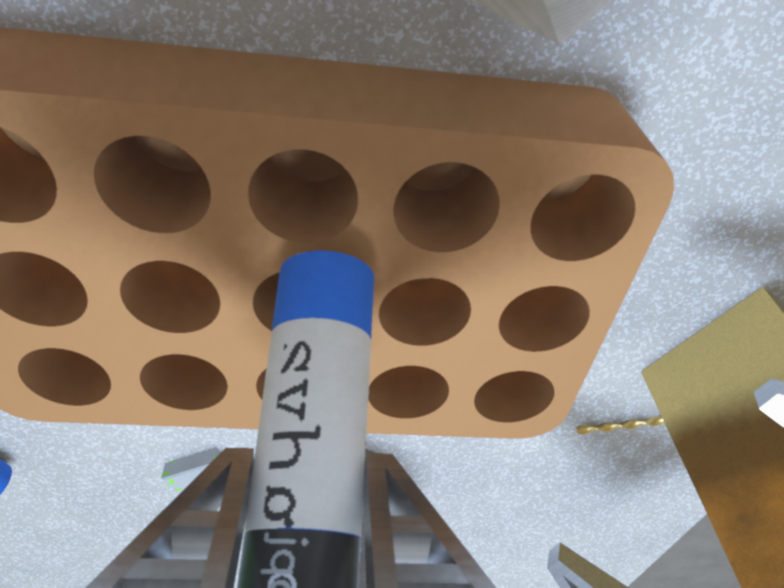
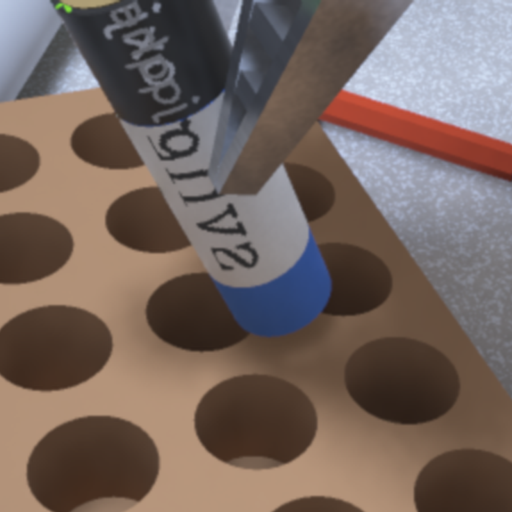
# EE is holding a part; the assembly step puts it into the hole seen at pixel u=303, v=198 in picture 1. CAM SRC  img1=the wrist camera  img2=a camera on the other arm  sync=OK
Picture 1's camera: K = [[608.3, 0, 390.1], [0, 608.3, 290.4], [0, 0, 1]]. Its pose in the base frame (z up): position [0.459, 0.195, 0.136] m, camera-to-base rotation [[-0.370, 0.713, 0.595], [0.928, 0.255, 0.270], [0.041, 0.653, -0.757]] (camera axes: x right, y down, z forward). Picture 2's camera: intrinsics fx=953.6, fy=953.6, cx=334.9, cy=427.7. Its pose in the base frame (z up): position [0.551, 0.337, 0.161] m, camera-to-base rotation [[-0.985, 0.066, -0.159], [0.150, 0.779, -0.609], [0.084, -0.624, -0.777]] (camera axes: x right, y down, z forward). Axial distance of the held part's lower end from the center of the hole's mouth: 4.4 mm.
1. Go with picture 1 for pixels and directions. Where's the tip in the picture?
[327, 274]
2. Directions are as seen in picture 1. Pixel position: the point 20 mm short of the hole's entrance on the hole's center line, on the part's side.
[295, 266]
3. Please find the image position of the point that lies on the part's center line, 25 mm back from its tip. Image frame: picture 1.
[316, 397]
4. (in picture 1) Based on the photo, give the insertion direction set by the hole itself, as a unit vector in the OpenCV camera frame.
[-0.04, -0.65, 0.76]
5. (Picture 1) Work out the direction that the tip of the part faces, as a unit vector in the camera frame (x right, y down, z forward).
[0.03, -0.88, 0.47]
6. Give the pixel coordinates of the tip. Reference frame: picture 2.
[281, 295]
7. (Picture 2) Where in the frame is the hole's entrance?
[339, 278]
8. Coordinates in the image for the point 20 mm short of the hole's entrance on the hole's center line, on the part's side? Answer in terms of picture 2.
[349, 191]
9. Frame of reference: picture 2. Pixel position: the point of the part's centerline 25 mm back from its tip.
[231, 196]
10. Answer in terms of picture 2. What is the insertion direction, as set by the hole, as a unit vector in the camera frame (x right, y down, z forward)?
[-0.08, 0.62, 0.78]
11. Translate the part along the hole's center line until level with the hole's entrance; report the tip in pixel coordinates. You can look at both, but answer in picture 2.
[280, 313]
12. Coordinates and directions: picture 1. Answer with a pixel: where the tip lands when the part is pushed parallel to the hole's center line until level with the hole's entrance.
[328, 260]
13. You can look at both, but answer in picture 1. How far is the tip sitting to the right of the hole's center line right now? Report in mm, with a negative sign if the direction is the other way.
6
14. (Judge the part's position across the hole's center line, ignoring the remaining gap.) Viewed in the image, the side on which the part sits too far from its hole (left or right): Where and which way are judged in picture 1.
Right
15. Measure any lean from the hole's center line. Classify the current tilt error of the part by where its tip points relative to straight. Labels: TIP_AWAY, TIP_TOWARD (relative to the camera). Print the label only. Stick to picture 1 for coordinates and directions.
TIP_TOWARD
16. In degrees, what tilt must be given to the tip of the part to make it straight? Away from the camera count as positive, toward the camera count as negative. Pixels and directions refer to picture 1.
+21°
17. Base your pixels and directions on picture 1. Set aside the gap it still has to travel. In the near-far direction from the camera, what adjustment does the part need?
Move it nearer the camera.
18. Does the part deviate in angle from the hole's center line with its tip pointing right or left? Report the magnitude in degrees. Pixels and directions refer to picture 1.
Right, 1°
